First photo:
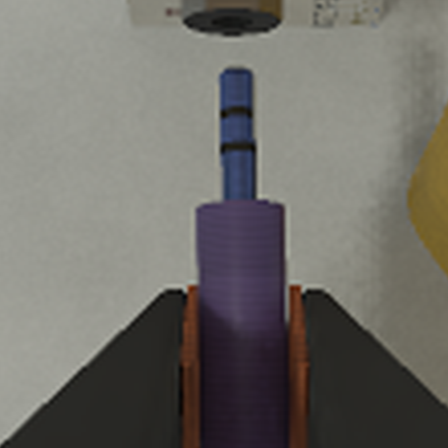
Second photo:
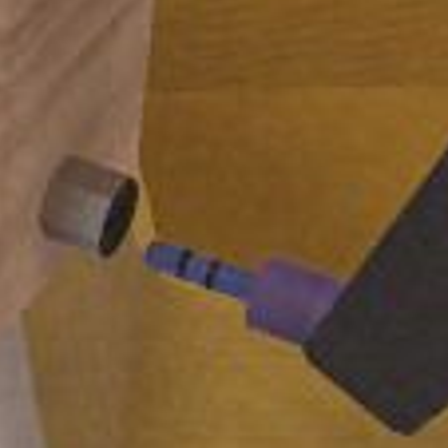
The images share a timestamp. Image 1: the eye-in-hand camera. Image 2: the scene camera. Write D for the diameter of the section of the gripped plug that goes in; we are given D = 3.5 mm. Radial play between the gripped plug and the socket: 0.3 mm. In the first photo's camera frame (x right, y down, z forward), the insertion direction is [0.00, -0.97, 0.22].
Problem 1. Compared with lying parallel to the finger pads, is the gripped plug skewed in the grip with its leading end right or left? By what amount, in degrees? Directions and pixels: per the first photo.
2 degrees left
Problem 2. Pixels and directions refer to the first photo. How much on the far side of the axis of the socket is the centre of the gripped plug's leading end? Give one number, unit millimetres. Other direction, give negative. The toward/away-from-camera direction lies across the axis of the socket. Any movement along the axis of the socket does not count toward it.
3.5
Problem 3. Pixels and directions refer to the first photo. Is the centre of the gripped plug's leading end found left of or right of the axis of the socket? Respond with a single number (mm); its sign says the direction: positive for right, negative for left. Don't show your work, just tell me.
0.4
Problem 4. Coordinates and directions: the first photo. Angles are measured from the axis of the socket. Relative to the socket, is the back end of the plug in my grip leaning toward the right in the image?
Yes
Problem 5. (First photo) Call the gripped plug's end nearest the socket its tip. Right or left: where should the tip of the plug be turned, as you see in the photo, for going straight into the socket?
right
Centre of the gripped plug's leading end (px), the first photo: (235, 69)
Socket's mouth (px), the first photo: (232, 22)
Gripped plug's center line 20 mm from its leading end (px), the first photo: (241, 268)
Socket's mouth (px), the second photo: (119, 218)
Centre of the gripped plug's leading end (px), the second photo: (149, 251)
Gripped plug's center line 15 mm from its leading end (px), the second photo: (270, 295)
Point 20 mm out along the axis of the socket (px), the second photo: (278, 278)
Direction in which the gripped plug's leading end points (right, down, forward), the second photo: [-0.85, -0.31, 0.43]
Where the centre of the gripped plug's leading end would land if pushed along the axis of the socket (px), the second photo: (118, 240)
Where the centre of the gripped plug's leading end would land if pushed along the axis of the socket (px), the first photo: (236, 31)
